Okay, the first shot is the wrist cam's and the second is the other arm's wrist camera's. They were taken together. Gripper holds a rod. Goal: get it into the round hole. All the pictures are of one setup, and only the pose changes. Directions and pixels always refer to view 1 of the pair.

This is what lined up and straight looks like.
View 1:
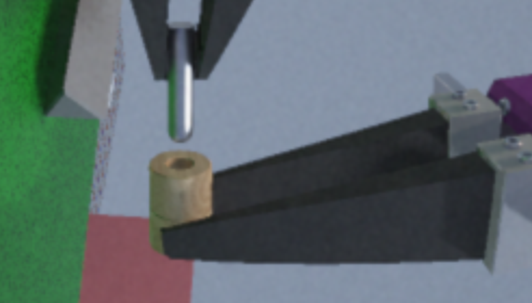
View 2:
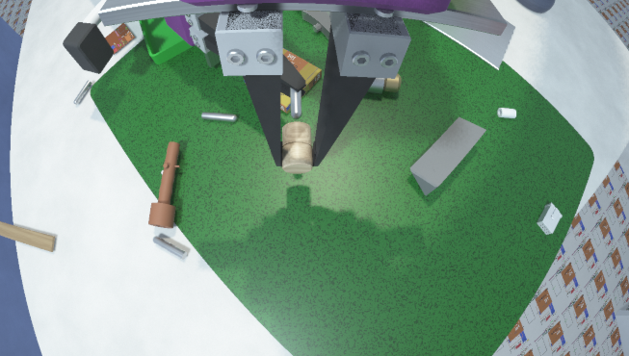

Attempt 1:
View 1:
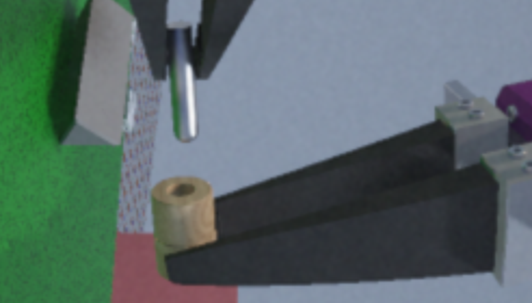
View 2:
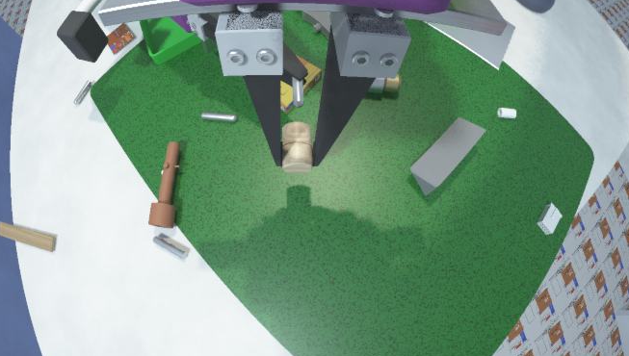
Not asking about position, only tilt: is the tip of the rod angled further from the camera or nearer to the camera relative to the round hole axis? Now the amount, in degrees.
further, 1°
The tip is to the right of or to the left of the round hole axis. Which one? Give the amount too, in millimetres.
right, 2 mm
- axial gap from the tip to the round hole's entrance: 12 mm

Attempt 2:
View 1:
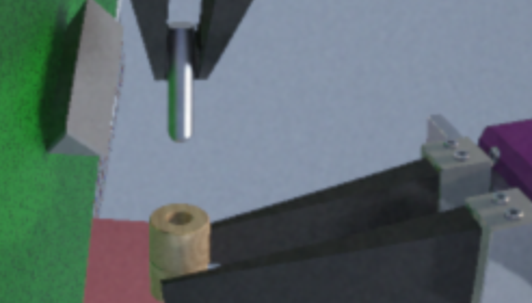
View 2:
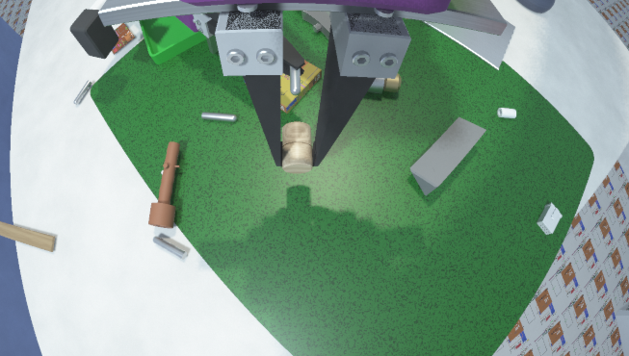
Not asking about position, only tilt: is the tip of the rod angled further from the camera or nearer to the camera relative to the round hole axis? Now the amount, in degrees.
0°
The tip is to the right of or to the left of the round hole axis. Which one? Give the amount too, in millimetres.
0 mm
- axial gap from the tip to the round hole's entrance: 22 mm

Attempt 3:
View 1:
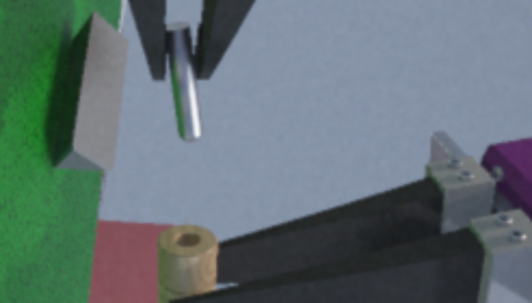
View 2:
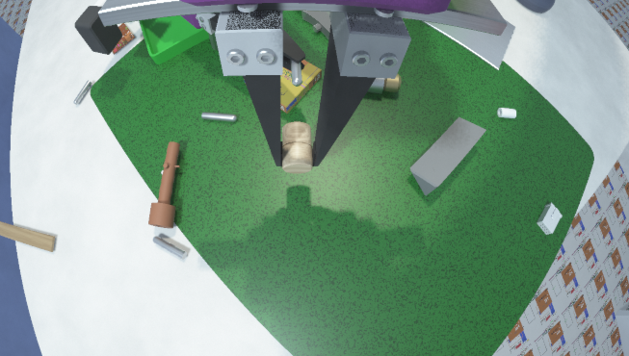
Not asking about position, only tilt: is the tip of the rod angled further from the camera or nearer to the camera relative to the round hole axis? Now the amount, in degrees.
further, 2°
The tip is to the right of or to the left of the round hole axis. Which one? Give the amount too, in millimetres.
right, 1 mm
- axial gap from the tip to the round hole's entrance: 29 mm
